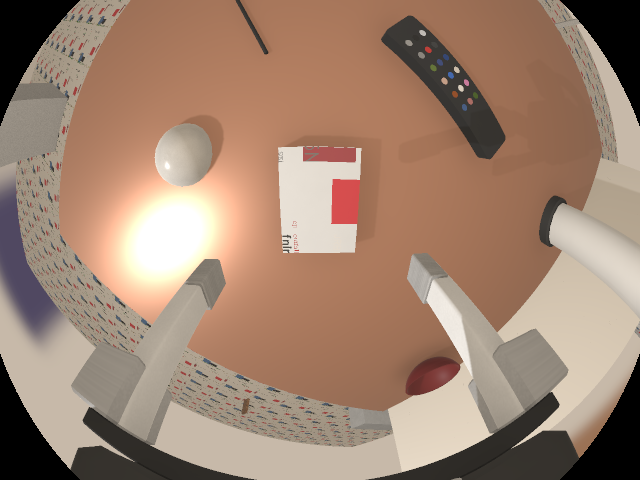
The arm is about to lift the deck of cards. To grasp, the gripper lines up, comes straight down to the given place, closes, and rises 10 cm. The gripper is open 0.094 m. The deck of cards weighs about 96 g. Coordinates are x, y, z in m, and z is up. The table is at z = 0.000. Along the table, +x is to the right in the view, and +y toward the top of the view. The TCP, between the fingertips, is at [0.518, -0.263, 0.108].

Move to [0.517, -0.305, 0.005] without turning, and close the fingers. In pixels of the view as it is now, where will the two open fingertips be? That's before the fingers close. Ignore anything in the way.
[268, 252] and [360, 249]

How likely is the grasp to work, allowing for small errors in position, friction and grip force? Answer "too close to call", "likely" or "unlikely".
too close to call

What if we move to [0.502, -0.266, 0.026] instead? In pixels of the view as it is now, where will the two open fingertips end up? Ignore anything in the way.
[242, 223] and [351, 220]

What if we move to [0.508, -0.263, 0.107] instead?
[208, 270] and [391, 266]

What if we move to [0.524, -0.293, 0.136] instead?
[232, 354] and [424, 345]

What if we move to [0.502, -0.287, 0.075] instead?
[227, 274] and [361, 272]
